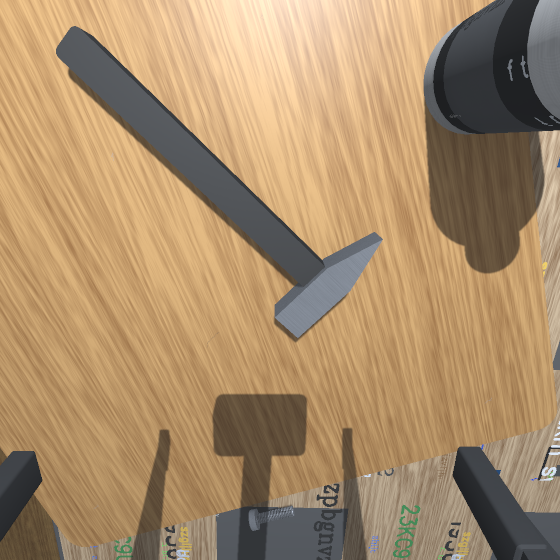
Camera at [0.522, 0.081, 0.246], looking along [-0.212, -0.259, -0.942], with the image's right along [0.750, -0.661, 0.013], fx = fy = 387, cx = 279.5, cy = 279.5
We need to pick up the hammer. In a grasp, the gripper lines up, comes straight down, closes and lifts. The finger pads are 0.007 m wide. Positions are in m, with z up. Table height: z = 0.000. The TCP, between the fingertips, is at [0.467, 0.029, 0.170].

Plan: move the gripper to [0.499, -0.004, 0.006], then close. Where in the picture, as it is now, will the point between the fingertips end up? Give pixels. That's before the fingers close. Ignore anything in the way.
[335, 271]

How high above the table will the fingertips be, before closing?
0.006 m

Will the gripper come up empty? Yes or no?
No

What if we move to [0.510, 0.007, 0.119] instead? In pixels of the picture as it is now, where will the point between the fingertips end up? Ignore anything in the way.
[385, 327]

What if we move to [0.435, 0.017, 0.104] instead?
[222, 398]

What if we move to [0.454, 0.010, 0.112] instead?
[266, 395]

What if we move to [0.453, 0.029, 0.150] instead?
[218, 435]

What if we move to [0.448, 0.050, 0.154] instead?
[155, 411]

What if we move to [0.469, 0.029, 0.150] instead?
[257, 405]
